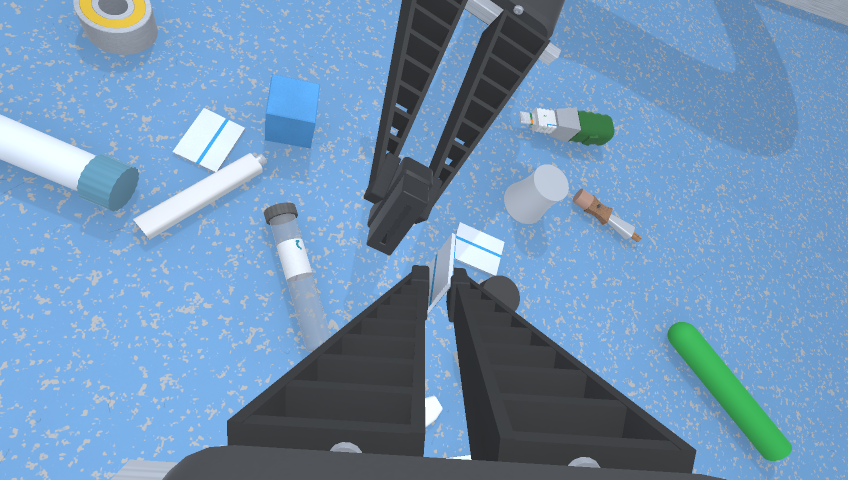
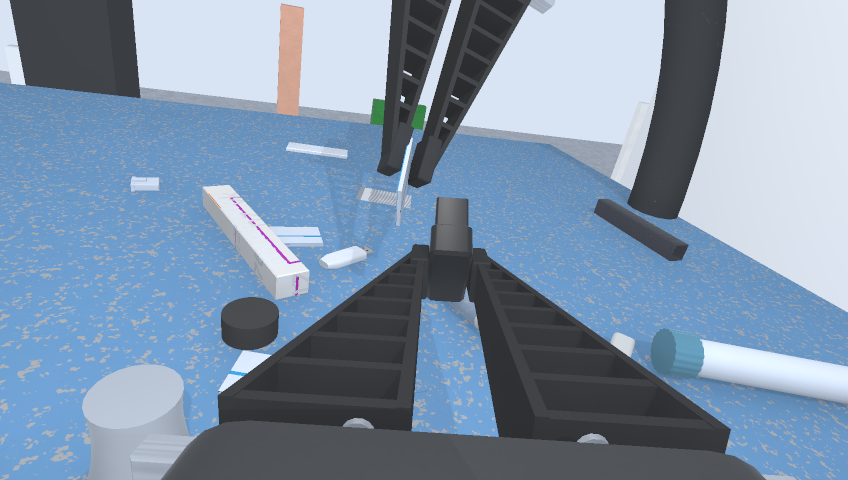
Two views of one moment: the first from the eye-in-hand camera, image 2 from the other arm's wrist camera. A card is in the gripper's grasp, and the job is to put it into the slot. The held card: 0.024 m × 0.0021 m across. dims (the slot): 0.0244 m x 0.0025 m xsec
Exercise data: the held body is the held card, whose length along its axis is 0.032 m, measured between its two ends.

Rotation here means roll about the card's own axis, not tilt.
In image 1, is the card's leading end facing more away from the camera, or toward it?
away
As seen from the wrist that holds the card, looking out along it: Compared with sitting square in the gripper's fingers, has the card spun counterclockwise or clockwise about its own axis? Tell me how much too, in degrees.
25 deg clockwise
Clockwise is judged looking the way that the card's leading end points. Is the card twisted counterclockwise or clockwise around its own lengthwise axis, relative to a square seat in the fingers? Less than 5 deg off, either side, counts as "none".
clockwise
